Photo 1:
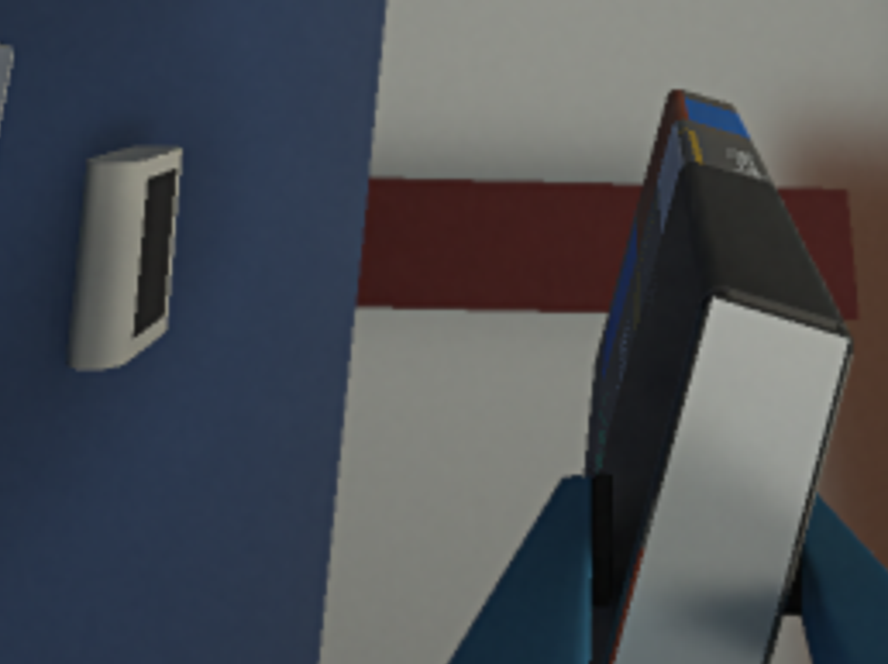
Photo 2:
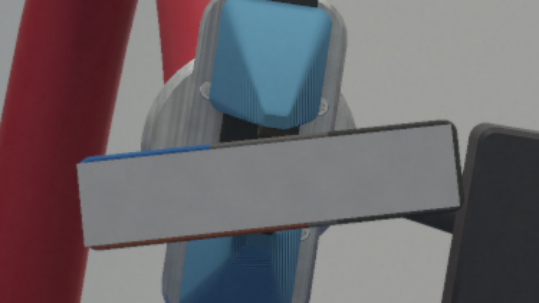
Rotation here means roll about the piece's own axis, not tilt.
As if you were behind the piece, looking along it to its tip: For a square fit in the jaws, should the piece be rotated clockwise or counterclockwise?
Counterclockwise
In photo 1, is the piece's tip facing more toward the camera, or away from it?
Away
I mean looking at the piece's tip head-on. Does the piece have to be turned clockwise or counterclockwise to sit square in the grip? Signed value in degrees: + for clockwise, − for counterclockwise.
14
